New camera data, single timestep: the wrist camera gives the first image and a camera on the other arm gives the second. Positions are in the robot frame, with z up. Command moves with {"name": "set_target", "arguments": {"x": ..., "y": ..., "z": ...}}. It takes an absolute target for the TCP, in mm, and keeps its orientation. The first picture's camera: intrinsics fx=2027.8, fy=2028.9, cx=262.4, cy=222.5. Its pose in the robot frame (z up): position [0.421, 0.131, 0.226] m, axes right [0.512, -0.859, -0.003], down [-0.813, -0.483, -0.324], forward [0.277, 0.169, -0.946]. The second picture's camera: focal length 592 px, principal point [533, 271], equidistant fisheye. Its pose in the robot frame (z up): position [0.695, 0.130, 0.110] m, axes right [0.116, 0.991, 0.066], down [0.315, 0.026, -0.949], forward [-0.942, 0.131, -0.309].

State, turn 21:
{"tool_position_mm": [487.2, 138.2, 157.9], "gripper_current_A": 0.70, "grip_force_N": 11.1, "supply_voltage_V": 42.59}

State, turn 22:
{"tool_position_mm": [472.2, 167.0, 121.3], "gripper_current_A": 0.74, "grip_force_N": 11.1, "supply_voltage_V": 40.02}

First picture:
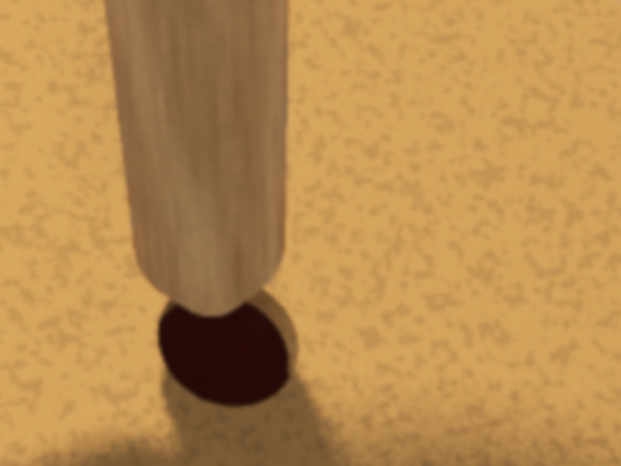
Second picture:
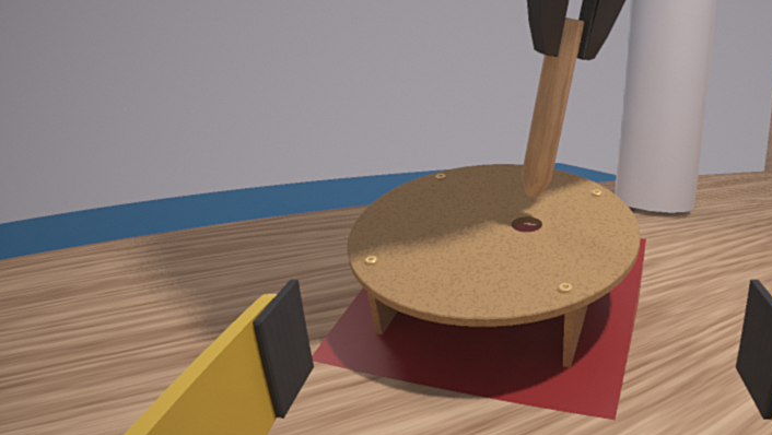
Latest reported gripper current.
0.74 A
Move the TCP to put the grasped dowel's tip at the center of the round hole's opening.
{"name": "set_target", "arguments": {"x": 471.6, "y": 165.3, "z": 108.6}}
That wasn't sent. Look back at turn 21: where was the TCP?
[487.2, 138.2, 157.9]
